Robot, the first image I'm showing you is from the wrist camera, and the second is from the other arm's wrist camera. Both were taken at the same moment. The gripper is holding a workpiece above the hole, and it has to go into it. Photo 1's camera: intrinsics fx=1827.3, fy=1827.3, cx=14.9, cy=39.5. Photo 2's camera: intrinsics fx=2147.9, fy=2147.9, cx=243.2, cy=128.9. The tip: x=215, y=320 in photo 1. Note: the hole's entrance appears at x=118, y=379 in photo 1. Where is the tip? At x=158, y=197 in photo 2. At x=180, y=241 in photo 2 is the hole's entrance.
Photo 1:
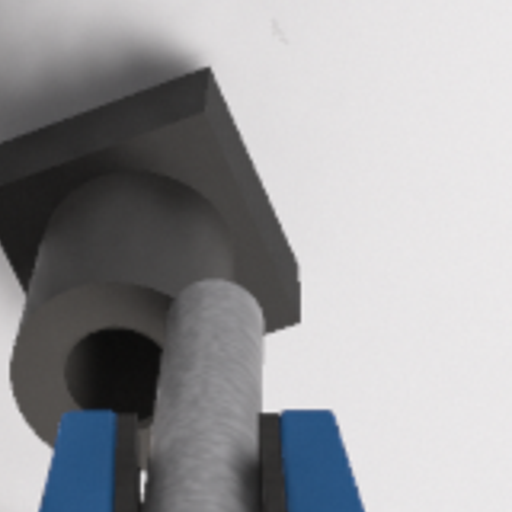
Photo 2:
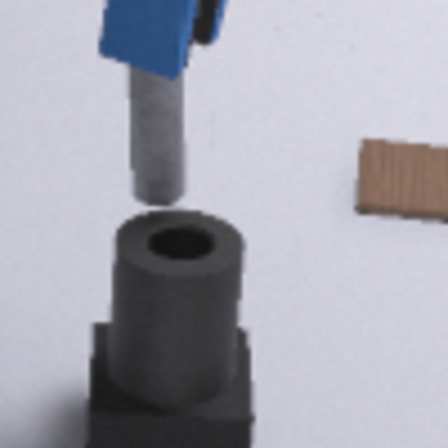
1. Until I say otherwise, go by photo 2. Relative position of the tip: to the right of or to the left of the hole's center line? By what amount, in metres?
Left, 0.0040 m
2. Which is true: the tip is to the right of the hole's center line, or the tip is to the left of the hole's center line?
Left
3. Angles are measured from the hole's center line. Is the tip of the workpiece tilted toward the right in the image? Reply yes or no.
yes
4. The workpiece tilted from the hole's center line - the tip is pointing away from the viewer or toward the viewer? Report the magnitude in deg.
Toward, 2 degrees
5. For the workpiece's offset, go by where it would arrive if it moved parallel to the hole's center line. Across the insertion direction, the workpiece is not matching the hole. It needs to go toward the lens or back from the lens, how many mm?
Toward the lens, 11.4 mm.
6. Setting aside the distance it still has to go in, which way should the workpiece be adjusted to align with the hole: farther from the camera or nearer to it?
Nearer
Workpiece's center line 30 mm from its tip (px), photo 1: x=203, y=482
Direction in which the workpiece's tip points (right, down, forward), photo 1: [0.14, -0.27, 0.95]
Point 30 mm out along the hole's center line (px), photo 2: x=192, y=74
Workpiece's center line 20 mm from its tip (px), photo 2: x=156, y=87
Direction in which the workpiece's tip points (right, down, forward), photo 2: [0.01, 0.90, 0.43]
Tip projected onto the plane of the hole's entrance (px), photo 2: x=158, y=204
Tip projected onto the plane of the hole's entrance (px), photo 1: x=216, y=312
